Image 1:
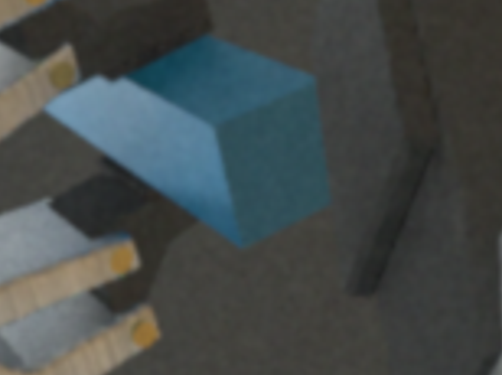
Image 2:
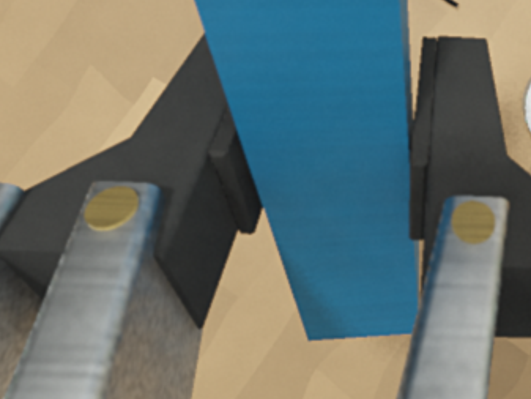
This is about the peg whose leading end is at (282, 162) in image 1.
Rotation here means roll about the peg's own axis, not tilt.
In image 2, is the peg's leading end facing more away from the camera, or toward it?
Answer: Away
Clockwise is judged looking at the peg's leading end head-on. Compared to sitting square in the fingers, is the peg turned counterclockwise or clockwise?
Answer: Clockwise
